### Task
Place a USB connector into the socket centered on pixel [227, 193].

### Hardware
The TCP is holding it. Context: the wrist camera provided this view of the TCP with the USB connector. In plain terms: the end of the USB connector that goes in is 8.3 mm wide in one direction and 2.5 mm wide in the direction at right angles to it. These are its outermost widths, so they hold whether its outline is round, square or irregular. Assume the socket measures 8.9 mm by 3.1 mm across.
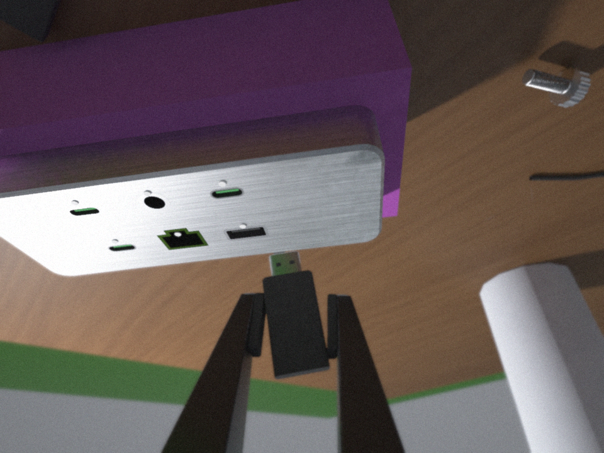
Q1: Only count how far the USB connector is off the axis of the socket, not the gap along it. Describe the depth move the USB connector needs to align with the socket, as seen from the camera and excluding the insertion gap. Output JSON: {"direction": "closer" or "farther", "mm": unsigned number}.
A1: {"direction": "closer", "mm": 4}

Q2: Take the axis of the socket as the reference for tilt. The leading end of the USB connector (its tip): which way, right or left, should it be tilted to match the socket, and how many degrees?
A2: Right, 8°

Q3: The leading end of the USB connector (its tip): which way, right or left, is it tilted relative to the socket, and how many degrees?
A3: Left, 8°

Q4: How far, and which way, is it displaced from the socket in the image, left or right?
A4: 16 mm right

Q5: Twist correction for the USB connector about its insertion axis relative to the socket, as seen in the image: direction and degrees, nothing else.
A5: counterclockwise 6°

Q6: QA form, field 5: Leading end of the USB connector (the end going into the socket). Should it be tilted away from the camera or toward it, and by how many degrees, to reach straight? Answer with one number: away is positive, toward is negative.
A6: 6°

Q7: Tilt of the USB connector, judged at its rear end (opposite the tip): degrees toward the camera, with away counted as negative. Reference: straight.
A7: -6°
